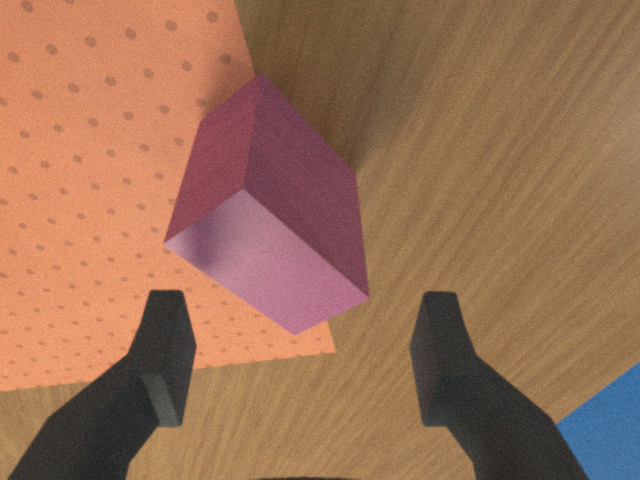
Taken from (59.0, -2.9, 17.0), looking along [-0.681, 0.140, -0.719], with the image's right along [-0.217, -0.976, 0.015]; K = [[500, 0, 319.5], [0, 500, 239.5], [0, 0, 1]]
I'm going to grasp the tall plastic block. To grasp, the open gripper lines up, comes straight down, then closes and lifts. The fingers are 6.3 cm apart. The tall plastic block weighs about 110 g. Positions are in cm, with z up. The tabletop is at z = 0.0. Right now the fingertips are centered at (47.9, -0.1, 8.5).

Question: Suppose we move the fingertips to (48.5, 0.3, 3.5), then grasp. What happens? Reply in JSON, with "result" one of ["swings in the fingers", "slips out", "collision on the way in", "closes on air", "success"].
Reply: {"result": "collision on the way in"}

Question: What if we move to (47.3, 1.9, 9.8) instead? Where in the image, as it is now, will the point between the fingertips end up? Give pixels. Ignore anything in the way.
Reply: (237, 383)

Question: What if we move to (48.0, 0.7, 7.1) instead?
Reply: (276, 285)
